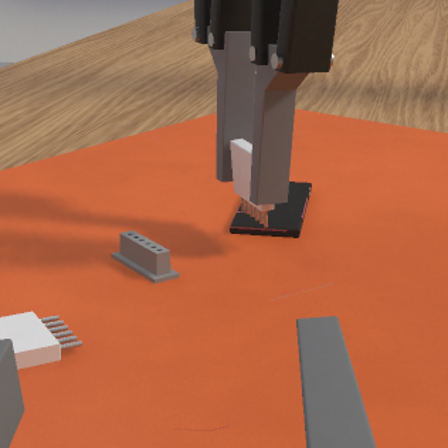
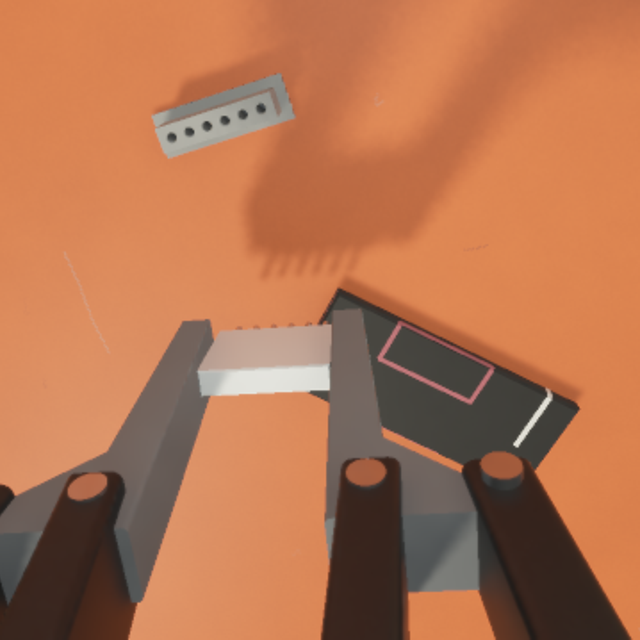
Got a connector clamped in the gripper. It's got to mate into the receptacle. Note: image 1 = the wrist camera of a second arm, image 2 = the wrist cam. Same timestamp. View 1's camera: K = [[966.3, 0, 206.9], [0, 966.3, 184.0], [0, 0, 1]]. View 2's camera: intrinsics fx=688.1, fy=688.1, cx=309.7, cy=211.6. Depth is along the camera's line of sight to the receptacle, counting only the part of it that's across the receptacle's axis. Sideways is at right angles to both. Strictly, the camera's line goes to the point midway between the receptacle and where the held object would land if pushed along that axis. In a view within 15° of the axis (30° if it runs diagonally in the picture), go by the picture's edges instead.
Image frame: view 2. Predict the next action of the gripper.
Swing the connector's tail end 4° to the right and 5° further from the camera, pivoting on its leading end. Twist it 12° anticlockwise, as seen from its tail end. Shift the connector 27.0 mm to the left and 32.3 mm nearer to the camera. Then slide it straight in.
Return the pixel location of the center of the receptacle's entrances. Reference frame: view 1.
(144, 241)
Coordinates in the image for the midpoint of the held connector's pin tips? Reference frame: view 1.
(254, 218)
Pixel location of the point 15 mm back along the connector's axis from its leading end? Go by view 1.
(251, 175)
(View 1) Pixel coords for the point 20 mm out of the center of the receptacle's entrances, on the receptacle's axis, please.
(143, 180)
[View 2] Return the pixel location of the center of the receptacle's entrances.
(215, 123)
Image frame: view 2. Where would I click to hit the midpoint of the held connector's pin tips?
(282, 326)
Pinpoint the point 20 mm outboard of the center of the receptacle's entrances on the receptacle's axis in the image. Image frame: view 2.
(191, 145)
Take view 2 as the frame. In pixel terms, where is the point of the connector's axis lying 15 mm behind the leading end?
(272, 357)
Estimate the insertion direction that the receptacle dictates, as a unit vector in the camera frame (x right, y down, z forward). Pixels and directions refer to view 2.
[0.06, -0.29, 0.95]
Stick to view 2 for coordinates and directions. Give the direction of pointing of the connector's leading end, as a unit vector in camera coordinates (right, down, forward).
[0.08, -0.20, 0.98]
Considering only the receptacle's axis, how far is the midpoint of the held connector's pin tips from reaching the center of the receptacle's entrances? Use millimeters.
0.4 mm
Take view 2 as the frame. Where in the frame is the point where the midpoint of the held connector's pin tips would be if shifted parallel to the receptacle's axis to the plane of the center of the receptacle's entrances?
(282, 325)
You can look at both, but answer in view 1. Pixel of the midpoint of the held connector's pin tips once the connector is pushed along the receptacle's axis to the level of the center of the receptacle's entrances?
(254, 219)
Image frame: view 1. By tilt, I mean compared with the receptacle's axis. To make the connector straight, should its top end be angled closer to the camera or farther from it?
It should be angled farther from the camera.
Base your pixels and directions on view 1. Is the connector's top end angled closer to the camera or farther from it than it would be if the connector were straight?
It's angled closer to the camera.
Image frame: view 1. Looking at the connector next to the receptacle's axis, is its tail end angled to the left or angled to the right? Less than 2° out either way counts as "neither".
Left
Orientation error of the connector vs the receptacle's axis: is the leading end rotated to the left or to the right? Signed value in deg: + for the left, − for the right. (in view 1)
-5
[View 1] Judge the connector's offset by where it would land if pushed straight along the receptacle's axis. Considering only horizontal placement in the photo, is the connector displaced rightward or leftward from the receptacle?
It's displaced rightward.
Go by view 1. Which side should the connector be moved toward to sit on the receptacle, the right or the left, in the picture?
left
